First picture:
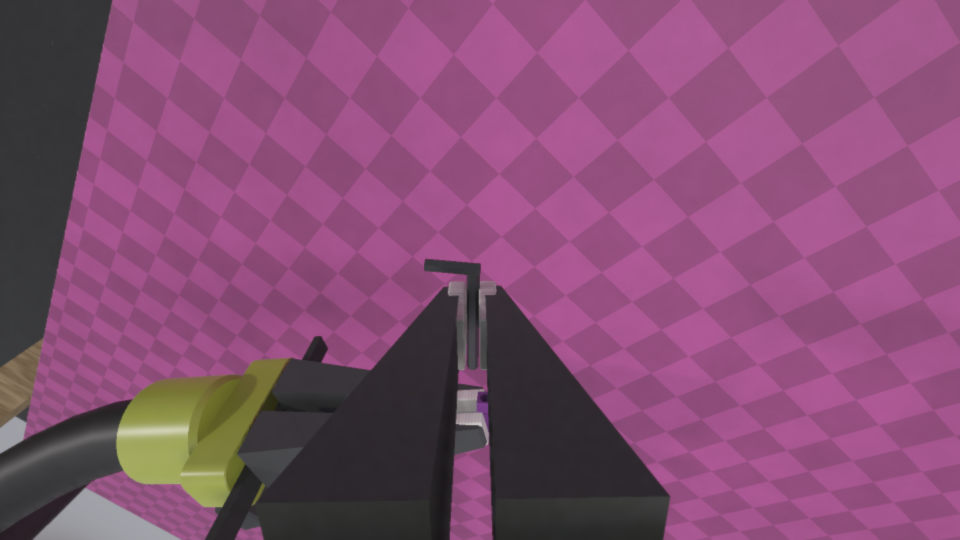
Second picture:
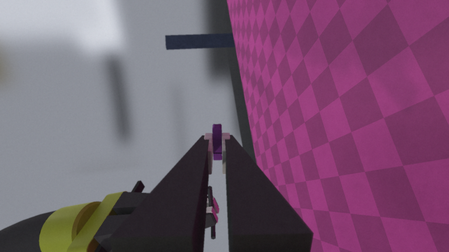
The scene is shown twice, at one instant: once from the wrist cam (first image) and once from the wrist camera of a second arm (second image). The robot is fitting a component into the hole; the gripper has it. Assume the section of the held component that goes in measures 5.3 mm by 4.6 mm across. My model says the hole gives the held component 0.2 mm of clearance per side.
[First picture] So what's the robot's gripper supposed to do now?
Roll the component 3° anticlockwise, as seen from its back end. Shift the component 5.8 mm to the right and 7.9 mm further from the camera. Then push it straight in.
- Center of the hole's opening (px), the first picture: (485, 397)
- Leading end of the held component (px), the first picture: (472, 366)
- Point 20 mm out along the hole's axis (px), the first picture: (485, 370)
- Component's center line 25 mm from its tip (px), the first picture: (472, 324)
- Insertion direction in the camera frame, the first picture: [0.01, 0.80, 0.60]
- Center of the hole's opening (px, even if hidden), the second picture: (217, 157)
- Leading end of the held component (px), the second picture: (209, 187)
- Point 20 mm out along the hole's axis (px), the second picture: (218, 174)
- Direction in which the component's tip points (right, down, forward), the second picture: [-0.04, -0.86, -0.51]
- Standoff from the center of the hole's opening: 32.4 mm
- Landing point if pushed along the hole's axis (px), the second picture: (208, 161)
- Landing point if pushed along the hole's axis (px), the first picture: (474, 411)
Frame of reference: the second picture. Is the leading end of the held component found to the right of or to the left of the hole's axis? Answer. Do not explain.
Left
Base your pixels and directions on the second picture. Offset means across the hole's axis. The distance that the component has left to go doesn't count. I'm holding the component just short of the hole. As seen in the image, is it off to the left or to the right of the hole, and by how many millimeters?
To the left, 8.7 mm
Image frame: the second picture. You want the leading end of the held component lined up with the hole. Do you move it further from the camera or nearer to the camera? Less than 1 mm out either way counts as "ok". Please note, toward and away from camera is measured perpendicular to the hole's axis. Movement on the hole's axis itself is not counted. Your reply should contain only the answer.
Further
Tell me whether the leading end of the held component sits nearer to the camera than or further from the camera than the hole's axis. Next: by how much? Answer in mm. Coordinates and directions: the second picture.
4.5 mm nearer
